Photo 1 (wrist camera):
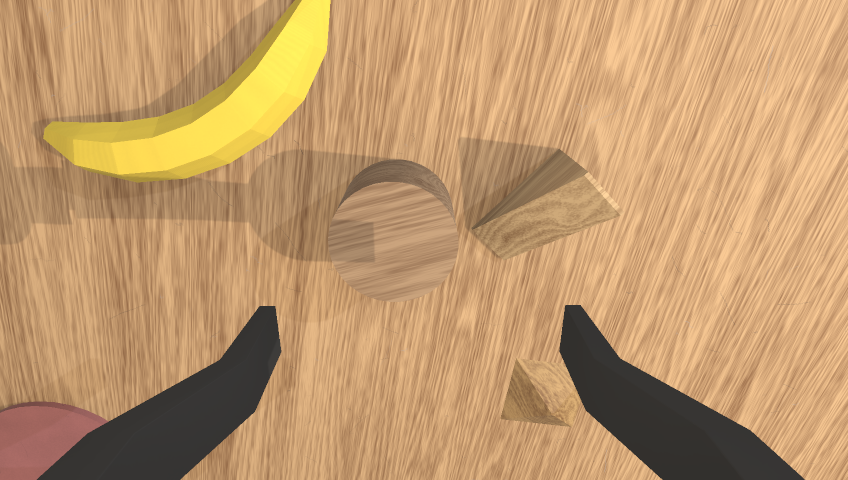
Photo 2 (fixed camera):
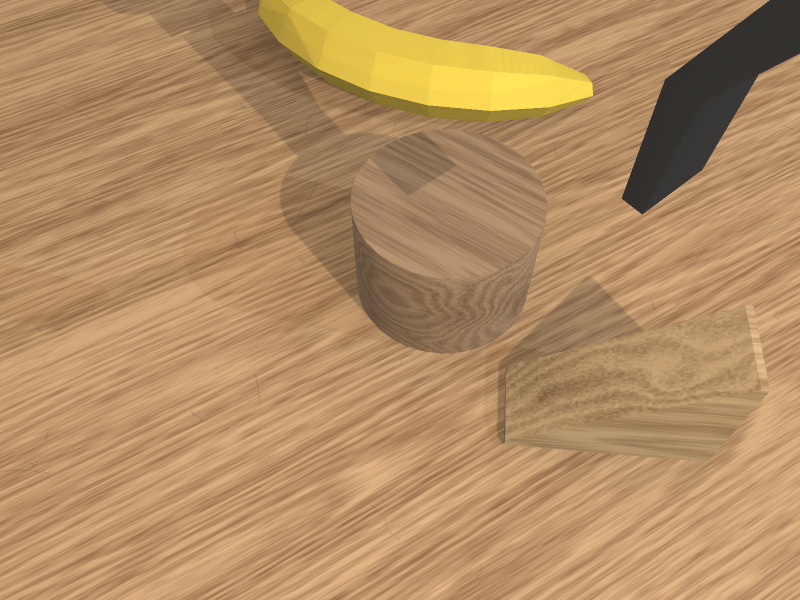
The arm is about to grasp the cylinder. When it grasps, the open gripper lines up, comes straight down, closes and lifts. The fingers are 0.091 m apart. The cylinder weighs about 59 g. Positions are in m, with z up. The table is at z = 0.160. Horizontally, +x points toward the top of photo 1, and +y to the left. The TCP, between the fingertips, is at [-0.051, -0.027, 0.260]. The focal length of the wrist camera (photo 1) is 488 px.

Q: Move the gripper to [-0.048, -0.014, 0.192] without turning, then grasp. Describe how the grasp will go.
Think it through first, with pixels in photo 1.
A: Open fingertips: [290, 239] and [494, 239]
Their height above the table: 0.032 m
Way in: clear.
The fingers overlap it by 0.008 m from their tips.
Width at the pads: 0.055 m
Once gripped, the pads press on it head-on.
Weight: about 59 g
Center of mass: [395, 228], 0.001 m horizontally from the middle of where it's gripped
The pads can hold that.
Answer: It's held firmly, and lifts cleanly.

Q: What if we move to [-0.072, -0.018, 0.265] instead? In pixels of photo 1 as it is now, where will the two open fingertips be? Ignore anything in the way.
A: [255, 393] and [532, 392]

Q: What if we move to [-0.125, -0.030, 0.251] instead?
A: [315, 476] and [544, 475]
